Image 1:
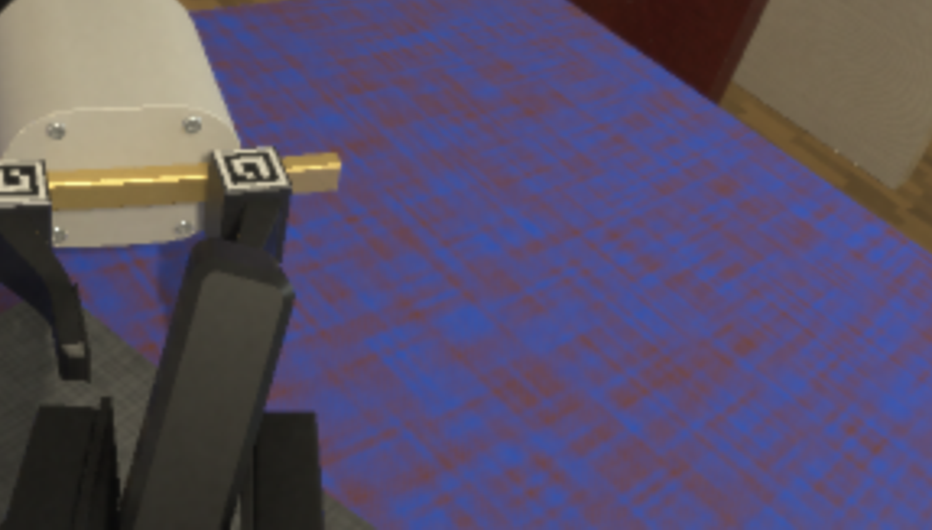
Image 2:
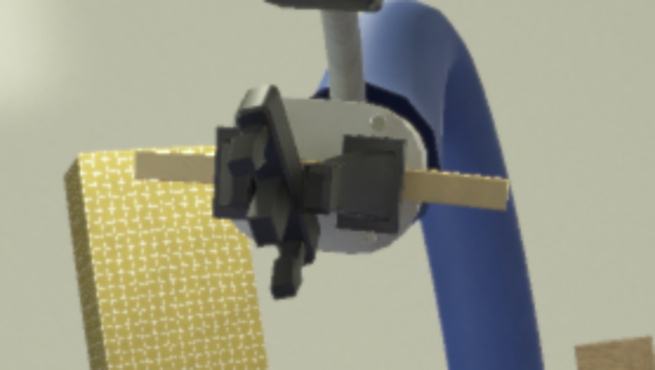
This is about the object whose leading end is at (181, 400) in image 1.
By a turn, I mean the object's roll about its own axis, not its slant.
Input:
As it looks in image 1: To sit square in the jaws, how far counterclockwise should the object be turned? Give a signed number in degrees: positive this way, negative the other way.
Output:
15
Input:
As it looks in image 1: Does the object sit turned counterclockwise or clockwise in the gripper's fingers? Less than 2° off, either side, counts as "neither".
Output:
clockwise
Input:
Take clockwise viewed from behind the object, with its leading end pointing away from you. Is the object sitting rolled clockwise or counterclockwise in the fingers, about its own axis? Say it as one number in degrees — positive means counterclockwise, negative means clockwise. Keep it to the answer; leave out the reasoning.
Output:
-15
